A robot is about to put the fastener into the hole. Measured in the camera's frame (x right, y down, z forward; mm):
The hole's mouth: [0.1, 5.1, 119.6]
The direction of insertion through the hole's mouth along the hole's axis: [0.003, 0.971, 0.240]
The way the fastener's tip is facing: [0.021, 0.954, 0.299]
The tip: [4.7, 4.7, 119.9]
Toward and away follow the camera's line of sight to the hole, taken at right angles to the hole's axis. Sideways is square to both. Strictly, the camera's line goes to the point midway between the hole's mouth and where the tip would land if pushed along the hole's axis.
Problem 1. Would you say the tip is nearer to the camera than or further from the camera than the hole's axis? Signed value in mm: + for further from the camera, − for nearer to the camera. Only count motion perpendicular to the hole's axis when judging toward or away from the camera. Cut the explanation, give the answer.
+0.5
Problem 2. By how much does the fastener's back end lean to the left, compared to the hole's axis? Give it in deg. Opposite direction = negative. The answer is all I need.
+1
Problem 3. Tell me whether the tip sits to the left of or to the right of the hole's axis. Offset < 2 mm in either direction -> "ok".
Right
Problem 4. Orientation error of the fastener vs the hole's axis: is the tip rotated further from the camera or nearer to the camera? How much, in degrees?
Further, 4°
